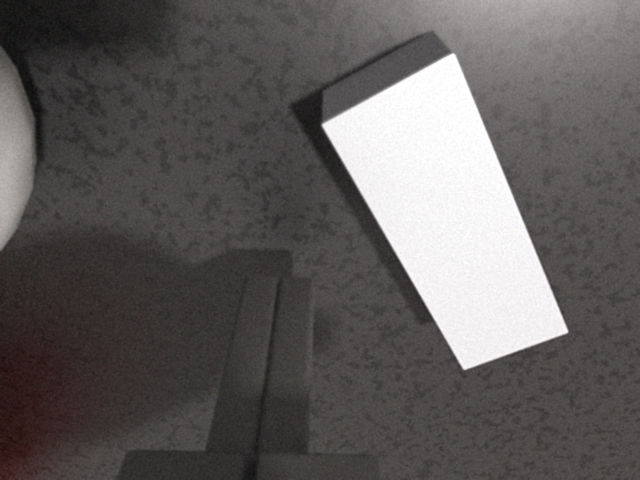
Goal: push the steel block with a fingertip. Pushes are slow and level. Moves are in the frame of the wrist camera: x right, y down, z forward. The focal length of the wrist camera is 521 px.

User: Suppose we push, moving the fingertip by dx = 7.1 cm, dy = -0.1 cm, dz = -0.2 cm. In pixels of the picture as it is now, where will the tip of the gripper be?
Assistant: (571, 294)

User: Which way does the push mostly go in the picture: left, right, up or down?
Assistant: right

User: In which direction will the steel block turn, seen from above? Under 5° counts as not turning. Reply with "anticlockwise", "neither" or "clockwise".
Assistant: anticlockwise
